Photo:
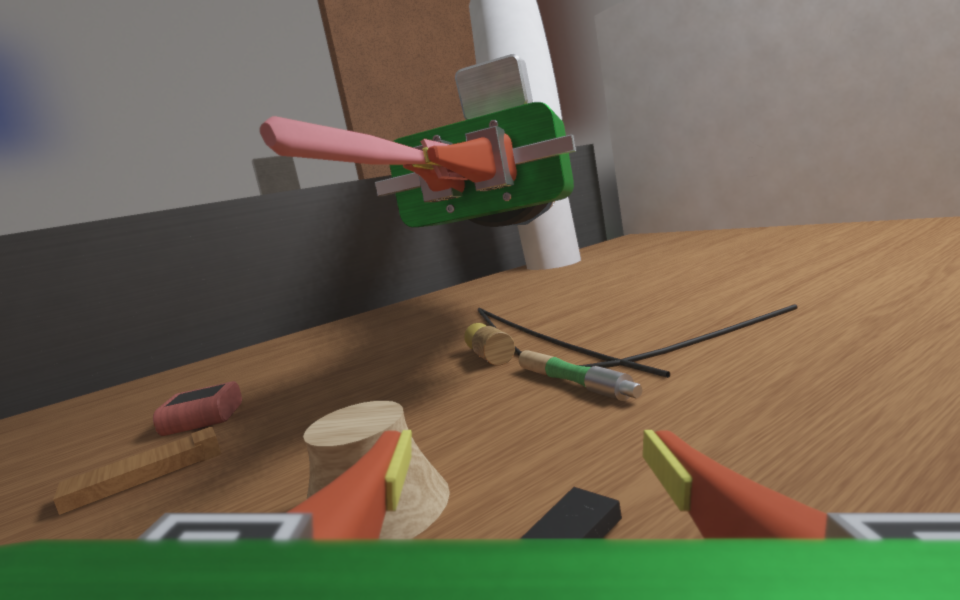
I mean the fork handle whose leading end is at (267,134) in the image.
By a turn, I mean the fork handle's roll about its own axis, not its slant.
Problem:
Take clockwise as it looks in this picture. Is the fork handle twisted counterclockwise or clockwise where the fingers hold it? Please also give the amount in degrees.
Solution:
16° counterclockwise

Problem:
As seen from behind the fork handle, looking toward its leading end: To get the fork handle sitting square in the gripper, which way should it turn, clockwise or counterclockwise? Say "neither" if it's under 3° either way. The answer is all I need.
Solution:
counterclockwise

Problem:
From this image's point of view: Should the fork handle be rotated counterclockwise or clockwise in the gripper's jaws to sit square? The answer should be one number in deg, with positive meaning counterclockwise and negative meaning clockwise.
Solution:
-16
